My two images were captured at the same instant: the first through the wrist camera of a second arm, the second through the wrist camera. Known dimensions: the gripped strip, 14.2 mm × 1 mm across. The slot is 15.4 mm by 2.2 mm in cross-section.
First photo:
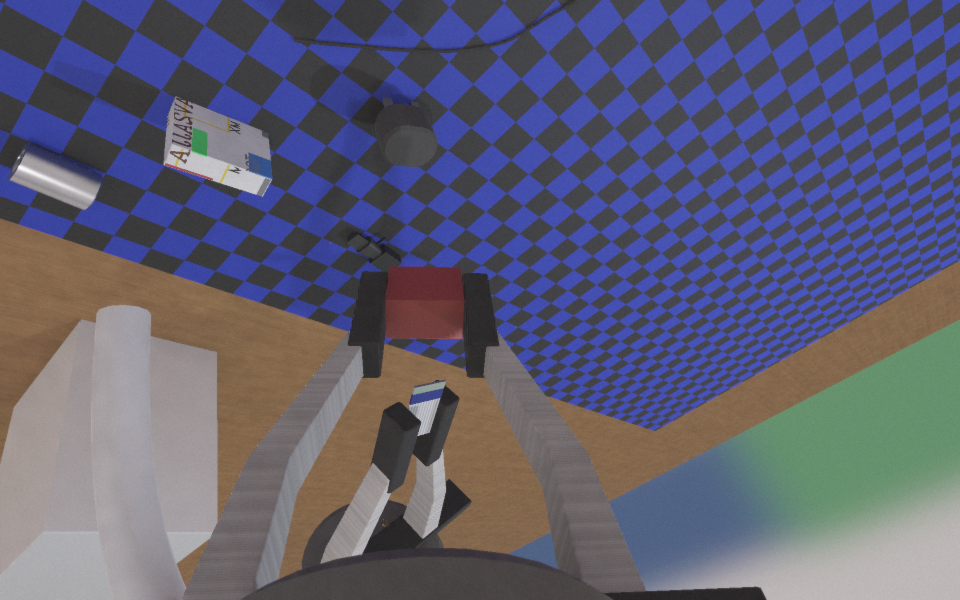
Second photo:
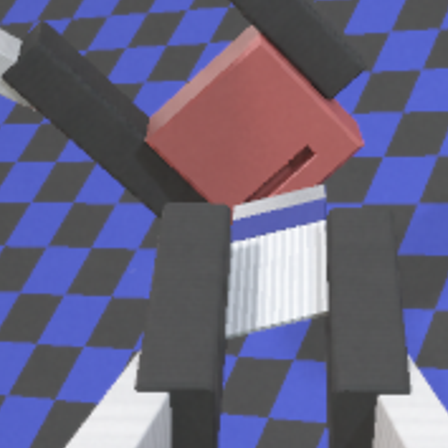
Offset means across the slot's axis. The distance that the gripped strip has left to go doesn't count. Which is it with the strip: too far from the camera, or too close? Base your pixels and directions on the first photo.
Too close to the camera, 5.7 mm.

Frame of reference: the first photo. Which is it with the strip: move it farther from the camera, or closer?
Move it farther from the camera, 5.7 mm.

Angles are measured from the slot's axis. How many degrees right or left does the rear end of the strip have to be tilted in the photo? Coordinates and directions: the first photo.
11° right.

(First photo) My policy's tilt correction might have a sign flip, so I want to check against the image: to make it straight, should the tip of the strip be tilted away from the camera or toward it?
The tip should be tilted away from the camera.

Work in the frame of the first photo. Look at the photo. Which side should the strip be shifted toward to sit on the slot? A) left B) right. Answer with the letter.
A

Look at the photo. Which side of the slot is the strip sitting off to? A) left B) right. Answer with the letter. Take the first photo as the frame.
B

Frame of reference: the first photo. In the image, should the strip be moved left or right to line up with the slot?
Left
